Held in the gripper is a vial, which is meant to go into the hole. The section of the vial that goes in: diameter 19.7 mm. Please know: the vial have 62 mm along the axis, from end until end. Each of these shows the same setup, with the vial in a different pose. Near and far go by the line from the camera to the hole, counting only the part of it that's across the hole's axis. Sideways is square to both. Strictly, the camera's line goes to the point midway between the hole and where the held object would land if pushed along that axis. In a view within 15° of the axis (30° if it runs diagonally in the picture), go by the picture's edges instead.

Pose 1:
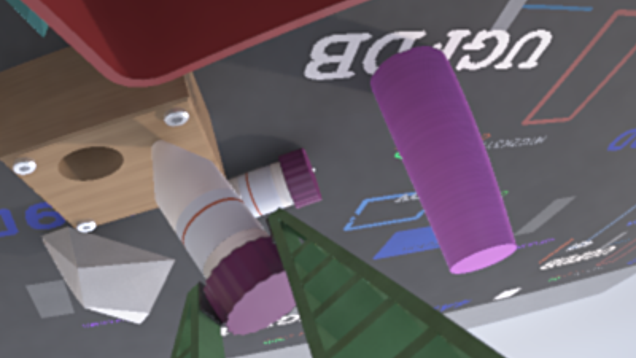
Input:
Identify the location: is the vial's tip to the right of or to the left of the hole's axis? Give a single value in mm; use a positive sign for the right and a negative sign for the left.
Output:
21
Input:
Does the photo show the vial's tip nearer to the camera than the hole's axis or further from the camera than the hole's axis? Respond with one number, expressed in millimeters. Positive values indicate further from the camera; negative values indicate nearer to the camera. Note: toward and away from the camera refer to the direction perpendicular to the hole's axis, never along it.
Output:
-5
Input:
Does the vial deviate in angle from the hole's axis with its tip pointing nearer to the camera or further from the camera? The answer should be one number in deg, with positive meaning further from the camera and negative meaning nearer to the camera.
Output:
14
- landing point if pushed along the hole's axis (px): [158, 143]
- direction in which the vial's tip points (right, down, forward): [-0.45, -0.71, 0.54]

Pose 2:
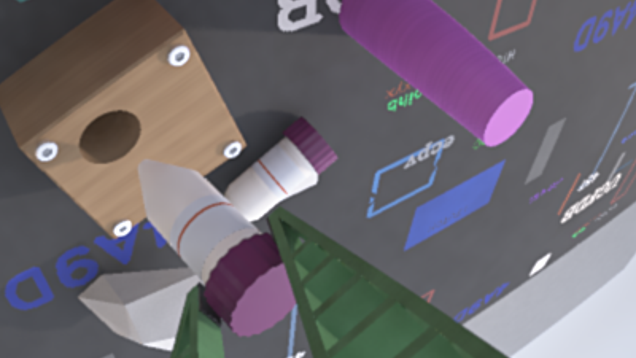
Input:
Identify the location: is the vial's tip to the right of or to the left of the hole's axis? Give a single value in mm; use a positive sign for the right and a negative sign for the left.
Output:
4
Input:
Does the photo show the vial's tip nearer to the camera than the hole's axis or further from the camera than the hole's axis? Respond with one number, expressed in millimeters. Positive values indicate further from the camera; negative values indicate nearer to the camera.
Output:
8
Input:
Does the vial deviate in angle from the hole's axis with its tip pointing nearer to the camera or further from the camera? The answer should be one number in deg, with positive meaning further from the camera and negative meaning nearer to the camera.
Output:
3
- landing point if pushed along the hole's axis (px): [131, 146]
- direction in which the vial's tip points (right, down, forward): [-0.53, -0.61, 0.60]

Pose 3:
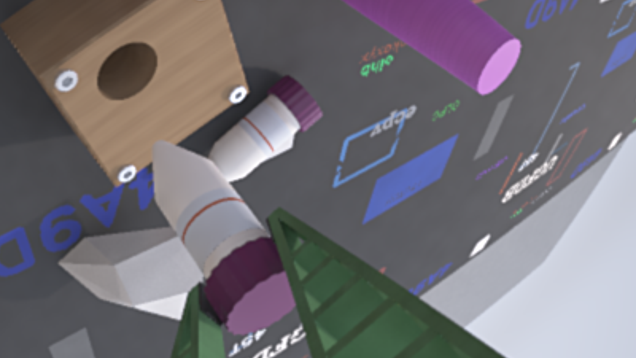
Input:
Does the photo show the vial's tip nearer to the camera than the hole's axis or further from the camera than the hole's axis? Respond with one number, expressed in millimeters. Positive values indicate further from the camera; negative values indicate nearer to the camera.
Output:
16
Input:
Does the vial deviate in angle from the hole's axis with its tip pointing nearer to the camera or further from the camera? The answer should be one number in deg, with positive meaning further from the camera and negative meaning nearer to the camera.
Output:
4
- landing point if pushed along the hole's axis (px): [132, 115]
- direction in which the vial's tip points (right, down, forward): [-0.45, -0.71, 0.54]

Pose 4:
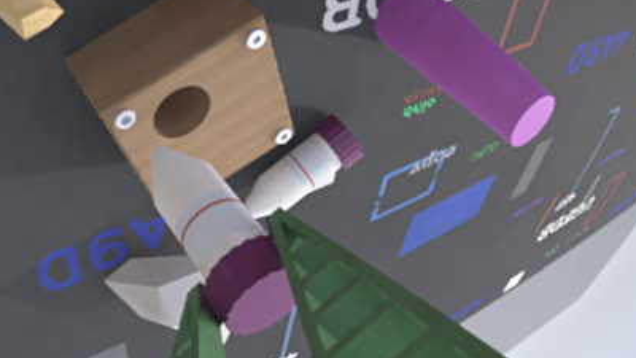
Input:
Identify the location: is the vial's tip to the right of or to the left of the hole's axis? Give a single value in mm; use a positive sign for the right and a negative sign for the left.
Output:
-13
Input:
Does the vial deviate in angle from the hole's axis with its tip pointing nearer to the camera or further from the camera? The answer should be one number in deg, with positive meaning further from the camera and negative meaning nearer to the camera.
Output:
2
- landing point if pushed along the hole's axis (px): [142, 130]
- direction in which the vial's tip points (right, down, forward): [-0.46, -0.68, 0.57]
